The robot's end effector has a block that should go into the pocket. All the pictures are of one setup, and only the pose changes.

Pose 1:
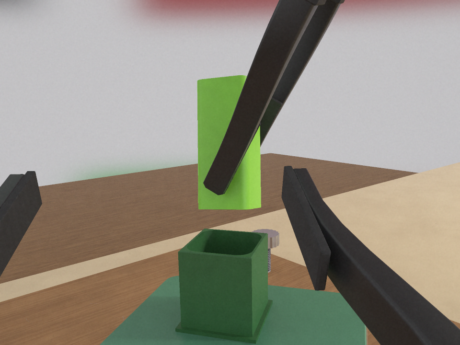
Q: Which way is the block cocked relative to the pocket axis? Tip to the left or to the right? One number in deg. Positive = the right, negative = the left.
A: -1

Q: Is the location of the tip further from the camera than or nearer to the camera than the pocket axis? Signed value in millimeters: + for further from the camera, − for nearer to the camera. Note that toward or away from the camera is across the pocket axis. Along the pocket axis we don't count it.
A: 5.5

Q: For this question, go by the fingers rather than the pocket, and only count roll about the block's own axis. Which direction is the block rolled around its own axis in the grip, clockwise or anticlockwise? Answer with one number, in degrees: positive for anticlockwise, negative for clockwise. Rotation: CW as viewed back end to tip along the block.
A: 2

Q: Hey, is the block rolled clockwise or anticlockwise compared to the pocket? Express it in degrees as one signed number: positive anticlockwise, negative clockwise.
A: -3

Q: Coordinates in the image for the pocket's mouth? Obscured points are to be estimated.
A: (225, 241)

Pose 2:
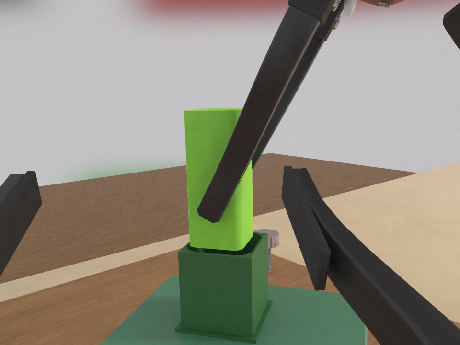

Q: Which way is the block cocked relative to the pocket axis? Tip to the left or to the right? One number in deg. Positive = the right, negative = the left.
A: 0

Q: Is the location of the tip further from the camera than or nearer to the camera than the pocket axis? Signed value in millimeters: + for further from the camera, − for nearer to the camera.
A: -2.1

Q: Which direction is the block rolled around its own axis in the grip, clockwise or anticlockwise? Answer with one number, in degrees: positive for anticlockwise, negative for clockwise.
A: -3

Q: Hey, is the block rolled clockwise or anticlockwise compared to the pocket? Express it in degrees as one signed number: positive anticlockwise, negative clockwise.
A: 0

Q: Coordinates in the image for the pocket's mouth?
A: (225, 241)

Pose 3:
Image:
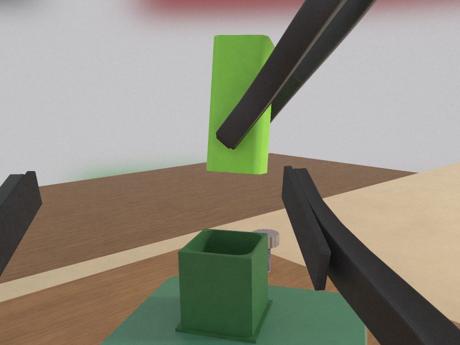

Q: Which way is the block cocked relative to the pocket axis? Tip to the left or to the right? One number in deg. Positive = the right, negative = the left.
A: -4

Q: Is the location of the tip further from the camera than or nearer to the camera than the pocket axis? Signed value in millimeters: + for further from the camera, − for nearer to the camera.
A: 5.5

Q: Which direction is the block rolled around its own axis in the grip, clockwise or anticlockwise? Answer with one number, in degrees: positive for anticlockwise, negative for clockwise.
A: 5

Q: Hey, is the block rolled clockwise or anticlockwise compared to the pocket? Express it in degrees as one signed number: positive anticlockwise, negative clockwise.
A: 2

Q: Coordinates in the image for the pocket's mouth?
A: (225, 241)

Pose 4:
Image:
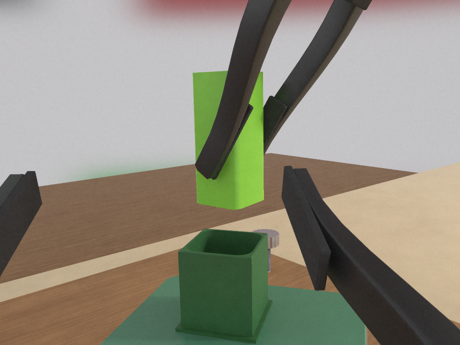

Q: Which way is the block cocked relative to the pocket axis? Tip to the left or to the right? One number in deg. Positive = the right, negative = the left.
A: 0

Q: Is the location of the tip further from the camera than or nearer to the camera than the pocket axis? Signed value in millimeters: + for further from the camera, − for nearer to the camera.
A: 7.0

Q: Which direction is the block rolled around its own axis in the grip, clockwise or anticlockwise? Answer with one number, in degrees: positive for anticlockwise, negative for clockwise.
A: 0

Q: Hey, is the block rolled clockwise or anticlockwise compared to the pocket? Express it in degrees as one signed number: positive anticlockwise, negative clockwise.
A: -20

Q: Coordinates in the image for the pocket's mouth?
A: (225, 241)

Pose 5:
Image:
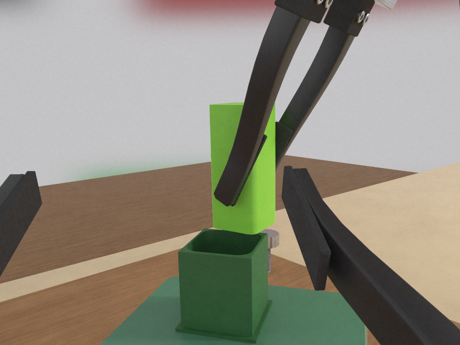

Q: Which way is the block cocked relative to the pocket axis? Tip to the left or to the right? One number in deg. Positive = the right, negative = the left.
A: 0

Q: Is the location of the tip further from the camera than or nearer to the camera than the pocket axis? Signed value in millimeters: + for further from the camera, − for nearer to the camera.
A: 15.2

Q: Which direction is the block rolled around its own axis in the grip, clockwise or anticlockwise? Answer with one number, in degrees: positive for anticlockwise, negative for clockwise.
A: 0

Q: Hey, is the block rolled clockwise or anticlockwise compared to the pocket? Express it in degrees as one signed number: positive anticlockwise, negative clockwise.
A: -15

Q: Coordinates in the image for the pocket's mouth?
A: (225, 241)

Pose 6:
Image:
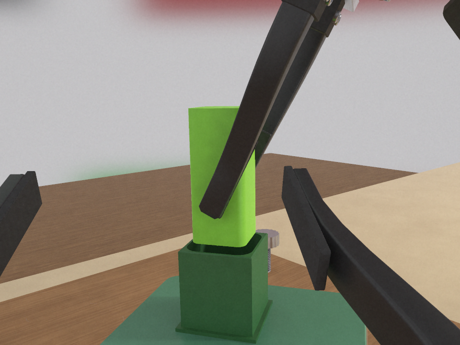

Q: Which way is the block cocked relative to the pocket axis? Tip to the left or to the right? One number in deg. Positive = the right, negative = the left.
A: 0

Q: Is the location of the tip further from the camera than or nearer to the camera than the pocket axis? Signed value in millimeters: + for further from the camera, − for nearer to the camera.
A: 0.0

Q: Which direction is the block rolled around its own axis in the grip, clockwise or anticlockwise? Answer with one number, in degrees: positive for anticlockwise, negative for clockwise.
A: 0

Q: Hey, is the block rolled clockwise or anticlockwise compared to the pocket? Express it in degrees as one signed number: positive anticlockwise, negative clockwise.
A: 0

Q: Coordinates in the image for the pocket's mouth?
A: (225, 241)

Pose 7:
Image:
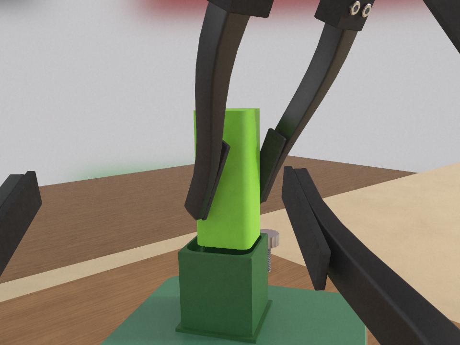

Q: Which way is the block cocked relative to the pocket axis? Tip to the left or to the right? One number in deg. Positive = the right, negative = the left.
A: 0

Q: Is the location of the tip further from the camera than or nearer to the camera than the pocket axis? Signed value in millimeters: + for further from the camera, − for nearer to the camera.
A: -0.6

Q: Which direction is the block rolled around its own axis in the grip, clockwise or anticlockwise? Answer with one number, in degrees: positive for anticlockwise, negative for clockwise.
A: 31

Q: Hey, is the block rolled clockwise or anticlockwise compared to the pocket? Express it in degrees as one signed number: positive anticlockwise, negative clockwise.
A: 0

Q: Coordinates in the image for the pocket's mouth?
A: (225, 241)

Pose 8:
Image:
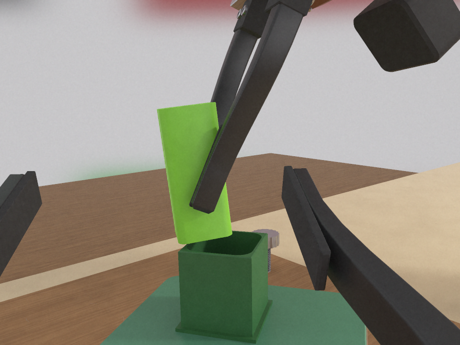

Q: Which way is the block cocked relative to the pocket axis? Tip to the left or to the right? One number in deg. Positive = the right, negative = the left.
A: 6

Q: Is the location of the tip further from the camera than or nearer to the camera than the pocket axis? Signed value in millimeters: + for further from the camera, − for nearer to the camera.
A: 3.3

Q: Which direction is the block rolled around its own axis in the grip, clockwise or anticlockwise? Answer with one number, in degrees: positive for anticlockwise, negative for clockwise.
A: -3

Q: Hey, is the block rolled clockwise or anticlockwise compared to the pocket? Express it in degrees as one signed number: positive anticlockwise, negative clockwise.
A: 28

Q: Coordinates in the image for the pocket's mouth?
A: (225, 241)
